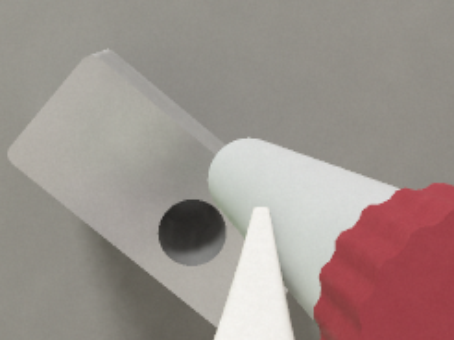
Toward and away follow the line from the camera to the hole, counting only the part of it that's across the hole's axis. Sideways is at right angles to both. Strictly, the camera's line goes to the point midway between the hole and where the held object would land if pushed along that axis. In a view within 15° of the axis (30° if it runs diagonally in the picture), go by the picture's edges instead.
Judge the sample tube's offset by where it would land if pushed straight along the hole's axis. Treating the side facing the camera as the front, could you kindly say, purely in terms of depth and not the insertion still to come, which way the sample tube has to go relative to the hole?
Toward the back
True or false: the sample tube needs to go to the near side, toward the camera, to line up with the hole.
False
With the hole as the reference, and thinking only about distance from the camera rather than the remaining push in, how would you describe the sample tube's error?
Closer to the camera than the target
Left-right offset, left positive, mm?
-19.8 mm
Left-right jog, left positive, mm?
19.8 mm
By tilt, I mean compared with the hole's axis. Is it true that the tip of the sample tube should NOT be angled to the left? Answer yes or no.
yes
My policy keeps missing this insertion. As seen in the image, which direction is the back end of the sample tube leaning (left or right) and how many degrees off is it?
Right, 5 degrees
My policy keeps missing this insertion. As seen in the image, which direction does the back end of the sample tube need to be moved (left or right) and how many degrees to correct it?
Left, 5 degrees
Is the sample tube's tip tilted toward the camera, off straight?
No.
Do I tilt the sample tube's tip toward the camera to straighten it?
Yes.
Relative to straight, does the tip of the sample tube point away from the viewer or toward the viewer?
away
